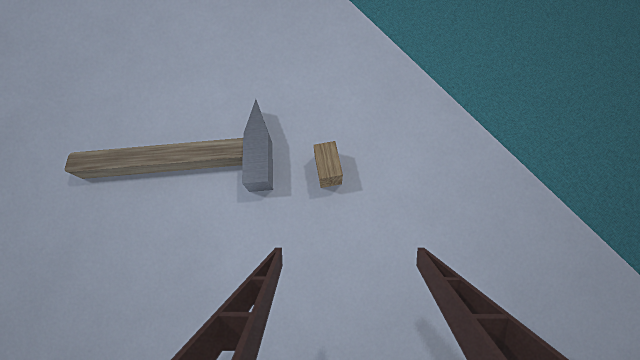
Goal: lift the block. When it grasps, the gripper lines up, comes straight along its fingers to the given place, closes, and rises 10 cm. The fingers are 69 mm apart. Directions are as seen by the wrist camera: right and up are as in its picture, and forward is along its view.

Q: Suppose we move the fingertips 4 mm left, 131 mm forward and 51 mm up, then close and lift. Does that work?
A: Yes.

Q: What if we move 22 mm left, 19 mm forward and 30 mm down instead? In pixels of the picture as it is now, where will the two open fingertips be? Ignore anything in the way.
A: [249, 298] and [367, 299]

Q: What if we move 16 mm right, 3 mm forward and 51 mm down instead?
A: [312, 351] and [444, 352]

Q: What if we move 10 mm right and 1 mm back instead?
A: [301, 256] and [437, 256]

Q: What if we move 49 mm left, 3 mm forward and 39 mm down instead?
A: [191, 328] and [321, 330]
